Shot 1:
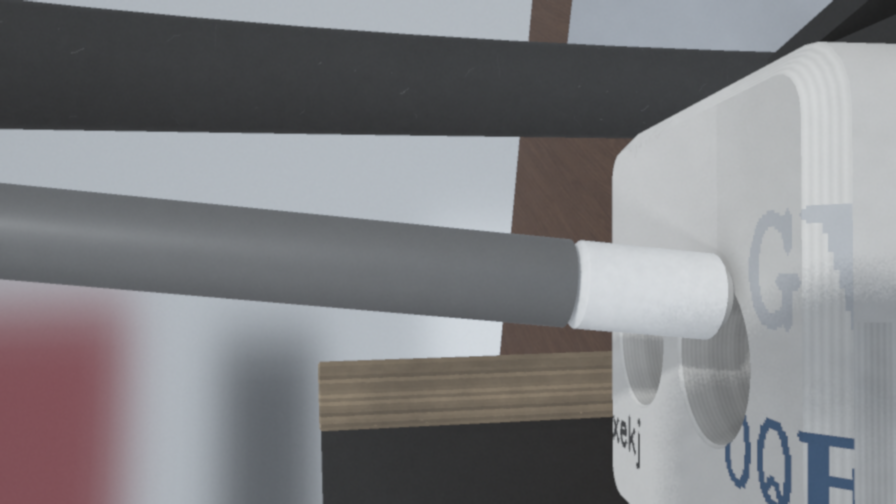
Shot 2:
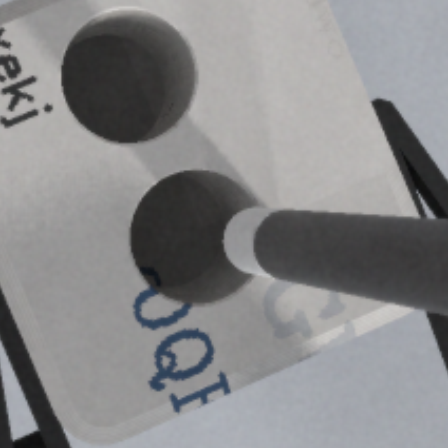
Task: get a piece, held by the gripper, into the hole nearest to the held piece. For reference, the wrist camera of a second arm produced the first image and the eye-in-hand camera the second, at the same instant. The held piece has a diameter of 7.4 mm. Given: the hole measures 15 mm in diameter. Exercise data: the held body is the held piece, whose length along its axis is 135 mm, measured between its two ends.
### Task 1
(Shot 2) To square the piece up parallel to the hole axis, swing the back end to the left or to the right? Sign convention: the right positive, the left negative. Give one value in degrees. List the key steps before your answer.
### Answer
Leading end at (253,240)
50 mm back along its center line: (416,262)
If it were straight, that would be at (356,260)
The difference has a component of 60.9 px to the right
At about 12.15 px/mm, that's 60.9 / 12.15 = 5.0 mm
Its back end leans asin(5.0 / 50) = 6° that way, so its leading end points to the left
=> -6
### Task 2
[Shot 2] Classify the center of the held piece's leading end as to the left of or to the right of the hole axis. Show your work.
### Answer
Leading end at (253,240), hole at (197,236)
Gap along the axis ≈ 0.4 mm
Pushed straight in, it lands at (252,240)
Its miss has a component of 55.4 px to the right
Scale that way ≈ 8.91 px/mm
Offset = 55.4 / 8.91 = 6.2 mm
=> Right
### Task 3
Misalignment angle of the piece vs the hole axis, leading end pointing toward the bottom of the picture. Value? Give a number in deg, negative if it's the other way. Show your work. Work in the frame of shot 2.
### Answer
Leading end at (253,240)
50 mm back along its center line: (416,262)
If it were straight, that would be at (356,260)
The difference has a component of 2.9 px toward the bottom of the picture
At about 12.36 px/mm, that's 2.9 / 12.36 = 0.2 mm
Its back end leans asin(0.2 / 50) = 0° that way
=> 0
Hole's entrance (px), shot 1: (709,358)
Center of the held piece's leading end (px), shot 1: (718,297)
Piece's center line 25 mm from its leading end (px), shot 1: (428,270)
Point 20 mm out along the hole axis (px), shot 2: (224,242)
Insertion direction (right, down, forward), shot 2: [-0.09, 0.04, 0.99]
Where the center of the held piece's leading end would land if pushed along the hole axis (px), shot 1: (722,297)
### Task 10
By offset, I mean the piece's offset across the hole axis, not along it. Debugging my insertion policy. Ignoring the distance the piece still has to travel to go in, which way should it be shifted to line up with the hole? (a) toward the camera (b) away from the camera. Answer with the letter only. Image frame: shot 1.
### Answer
b
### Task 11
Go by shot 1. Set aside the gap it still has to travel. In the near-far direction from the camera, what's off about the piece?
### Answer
It's too near the camera.
